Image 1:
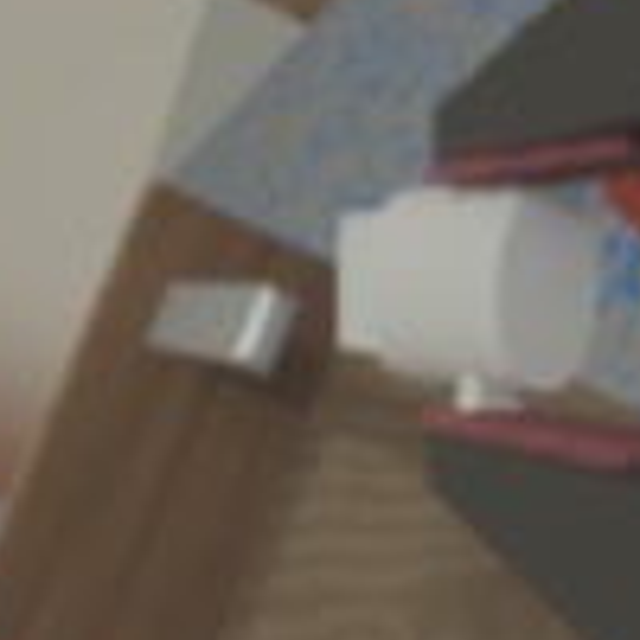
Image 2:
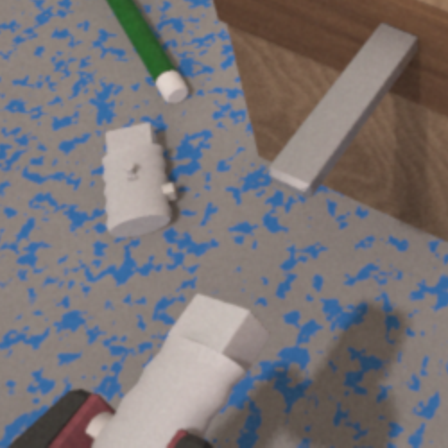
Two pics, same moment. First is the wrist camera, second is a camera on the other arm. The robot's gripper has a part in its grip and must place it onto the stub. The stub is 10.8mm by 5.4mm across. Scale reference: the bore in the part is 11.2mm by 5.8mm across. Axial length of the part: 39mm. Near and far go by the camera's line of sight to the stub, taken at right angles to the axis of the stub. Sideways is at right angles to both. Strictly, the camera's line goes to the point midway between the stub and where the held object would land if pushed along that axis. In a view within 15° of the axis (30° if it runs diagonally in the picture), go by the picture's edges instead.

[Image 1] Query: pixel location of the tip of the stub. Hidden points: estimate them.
(270, 330)
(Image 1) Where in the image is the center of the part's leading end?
(378, 282)
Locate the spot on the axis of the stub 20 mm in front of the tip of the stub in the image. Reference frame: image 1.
(322, 336)
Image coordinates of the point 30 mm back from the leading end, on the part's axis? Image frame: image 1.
(502, 287)
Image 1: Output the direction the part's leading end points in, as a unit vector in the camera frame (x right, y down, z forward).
[-0.37, -0.04, 0.93]
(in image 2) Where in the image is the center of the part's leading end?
(234, 313)
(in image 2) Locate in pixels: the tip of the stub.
(287, 186)
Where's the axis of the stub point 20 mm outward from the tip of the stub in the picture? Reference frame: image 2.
(232, 259)
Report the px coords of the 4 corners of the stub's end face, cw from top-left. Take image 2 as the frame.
(267, 173), (304, 189), (306, 199), (270, 183)
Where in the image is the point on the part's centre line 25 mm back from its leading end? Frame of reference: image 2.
(153, 431)
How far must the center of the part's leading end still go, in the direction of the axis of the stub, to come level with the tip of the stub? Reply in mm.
29 mm
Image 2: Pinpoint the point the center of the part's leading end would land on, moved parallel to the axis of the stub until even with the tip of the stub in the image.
(315, 200)
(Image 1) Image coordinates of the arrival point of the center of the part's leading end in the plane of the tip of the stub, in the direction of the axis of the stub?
(296, 281)
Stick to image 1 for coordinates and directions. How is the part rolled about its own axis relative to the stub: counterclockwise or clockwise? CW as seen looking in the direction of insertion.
Counterclockwise
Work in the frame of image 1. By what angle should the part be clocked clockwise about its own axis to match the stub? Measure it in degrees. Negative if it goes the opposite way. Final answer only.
22
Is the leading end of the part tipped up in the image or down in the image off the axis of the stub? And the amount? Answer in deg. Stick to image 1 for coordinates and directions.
0 degrees
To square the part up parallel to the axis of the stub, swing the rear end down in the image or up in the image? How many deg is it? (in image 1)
0 degrees
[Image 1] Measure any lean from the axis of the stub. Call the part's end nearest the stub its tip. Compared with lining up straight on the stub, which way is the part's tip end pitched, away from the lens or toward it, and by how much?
Toward the lens, 2°
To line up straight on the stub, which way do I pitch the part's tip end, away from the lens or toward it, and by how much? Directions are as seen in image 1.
Away from the lens, 2°
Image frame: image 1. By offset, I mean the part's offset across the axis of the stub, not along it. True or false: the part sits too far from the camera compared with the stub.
True
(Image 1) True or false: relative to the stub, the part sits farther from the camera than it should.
True
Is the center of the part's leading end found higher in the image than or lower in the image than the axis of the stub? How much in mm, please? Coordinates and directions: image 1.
Higher, 7 mm
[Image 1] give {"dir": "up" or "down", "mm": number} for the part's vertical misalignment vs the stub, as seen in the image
{"dir": "up", "mm": 7}
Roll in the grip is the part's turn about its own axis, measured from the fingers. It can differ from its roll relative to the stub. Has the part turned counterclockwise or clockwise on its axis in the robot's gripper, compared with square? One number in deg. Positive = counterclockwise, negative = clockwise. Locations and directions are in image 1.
0
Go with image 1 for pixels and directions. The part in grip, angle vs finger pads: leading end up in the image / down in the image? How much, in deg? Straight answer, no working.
Up, 1 degree
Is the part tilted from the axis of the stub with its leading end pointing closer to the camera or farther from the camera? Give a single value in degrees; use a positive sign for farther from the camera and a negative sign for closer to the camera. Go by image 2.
-2
